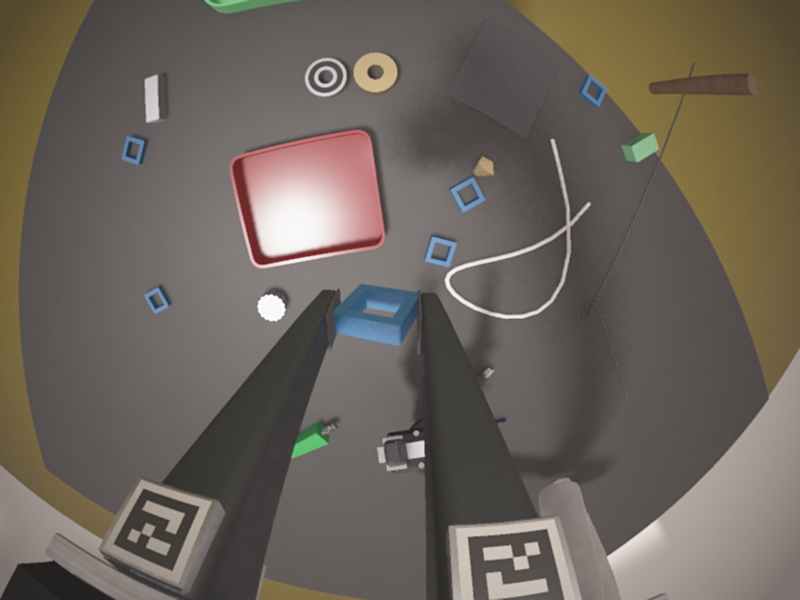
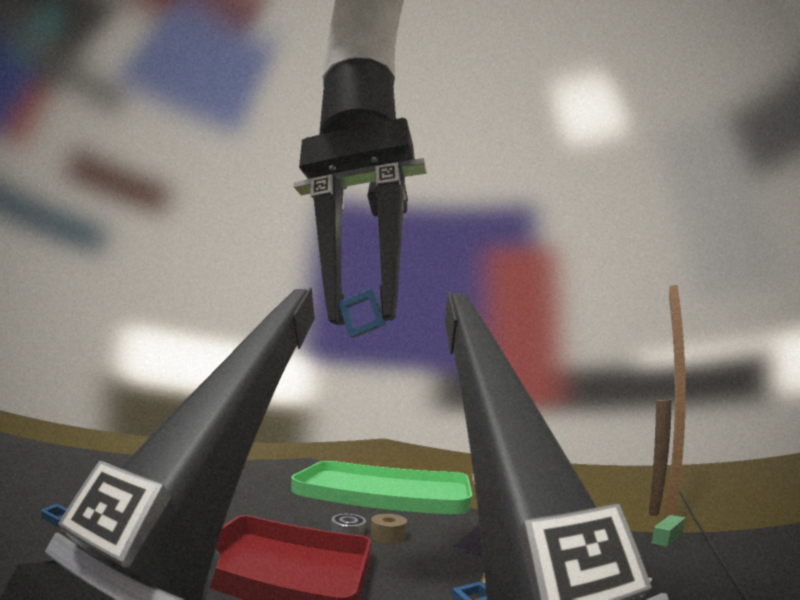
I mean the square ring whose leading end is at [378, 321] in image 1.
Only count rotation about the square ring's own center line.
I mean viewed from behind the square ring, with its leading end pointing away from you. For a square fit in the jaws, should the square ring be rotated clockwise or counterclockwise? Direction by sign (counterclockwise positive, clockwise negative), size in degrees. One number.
+17
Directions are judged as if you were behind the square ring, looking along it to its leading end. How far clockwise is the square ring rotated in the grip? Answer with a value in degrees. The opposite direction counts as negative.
+17
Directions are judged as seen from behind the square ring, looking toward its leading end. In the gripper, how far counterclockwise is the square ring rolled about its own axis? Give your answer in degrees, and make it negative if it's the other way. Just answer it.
-17
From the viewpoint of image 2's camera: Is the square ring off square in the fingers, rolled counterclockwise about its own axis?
yes
